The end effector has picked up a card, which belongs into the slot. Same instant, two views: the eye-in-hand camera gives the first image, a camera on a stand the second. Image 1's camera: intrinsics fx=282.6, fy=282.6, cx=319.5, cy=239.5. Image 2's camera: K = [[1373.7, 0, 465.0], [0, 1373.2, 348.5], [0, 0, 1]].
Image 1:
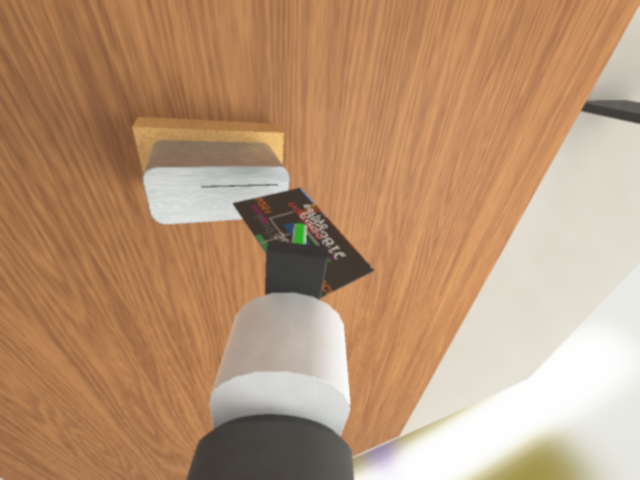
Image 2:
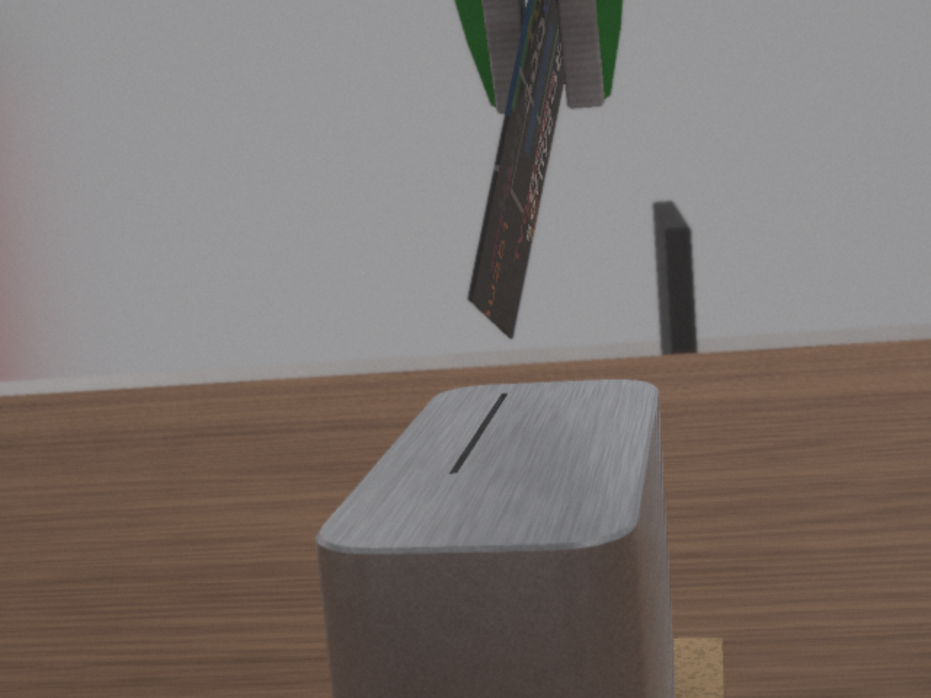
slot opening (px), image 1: (241, 185)
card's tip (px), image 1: (268, 194)
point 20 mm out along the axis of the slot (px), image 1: (245, 198)
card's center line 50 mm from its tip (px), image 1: (307, 243)
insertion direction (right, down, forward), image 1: [-0.35, -0.57, 0.75]
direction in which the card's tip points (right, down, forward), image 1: [-0.57, -0.68, 0.46]
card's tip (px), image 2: (492, 321)
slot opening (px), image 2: (481, 428)
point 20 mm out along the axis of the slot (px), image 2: (472, 312)
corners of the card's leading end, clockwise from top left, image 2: (468, 301), (473, 302), (512, 338), (507, 338)
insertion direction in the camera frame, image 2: [0.08, 0.98, 0.18]
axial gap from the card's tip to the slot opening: 15.5 mm
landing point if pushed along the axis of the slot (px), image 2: (499, 405)
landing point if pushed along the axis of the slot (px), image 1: (264, 185)
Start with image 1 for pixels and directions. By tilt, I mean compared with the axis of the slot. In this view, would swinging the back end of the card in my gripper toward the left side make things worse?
No
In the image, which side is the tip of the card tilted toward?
Left
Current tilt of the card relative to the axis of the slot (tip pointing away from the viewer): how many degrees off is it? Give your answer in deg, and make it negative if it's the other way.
-19
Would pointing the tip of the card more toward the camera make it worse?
Yes
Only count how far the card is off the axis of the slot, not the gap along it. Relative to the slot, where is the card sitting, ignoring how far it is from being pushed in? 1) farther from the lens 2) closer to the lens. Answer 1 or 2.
1
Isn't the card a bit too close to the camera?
No
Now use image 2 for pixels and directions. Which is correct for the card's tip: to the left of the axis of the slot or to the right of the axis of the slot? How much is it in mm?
right, 3.3 mm
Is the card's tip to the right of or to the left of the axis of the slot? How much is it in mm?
right, 3.3 mm
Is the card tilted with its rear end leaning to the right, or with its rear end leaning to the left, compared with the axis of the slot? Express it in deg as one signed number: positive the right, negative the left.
16
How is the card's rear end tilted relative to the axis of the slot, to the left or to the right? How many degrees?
right, 16°
